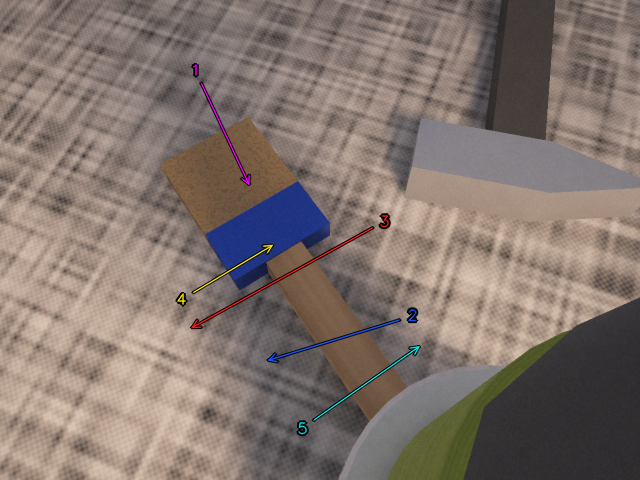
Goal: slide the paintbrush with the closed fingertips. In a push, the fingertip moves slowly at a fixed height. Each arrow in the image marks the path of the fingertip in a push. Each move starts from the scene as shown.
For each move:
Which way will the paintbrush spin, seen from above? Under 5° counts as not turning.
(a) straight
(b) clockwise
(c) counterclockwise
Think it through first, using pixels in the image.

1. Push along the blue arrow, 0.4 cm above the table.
Center of mass: (276, 245)
Path: (399, 319) to (268, 360)
Looking along the push, its line passes 4.8 cm left of the center of mass.
Pushing on the left turns it clockwise.
Answer: b

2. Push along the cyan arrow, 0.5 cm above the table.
Center of mass: (276, 245)
Path: (313, 420) to (418, 346)
Looking along the push, its line passes 7.1 cm right of the center of mass.
Pushing on the right turns it counterclockwise.
Answer: c
